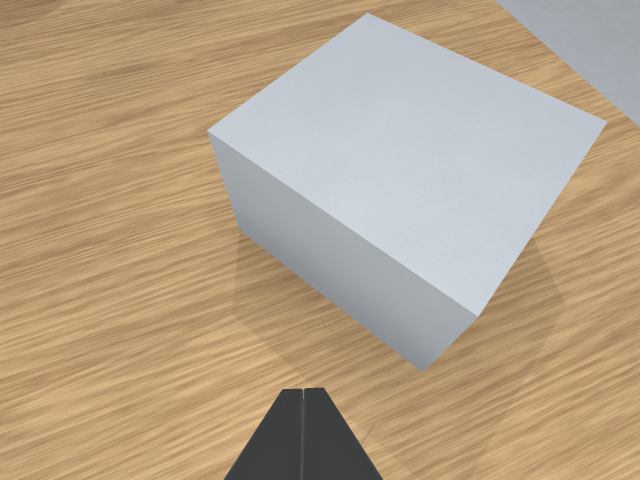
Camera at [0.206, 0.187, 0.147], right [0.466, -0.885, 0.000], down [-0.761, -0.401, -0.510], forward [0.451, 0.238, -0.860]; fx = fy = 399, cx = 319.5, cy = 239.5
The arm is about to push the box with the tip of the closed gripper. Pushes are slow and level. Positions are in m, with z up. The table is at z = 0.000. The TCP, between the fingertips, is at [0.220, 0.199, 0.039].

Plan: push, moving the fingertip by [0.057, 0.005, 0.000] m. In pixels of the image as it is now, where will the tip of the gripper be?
[375, 223]

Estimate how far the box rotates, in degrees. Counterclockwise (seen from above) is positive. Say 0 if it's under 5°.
0

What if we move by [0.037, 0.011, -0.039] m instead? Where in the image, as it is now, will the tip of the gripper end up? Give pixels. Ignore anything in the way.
[327, 310]
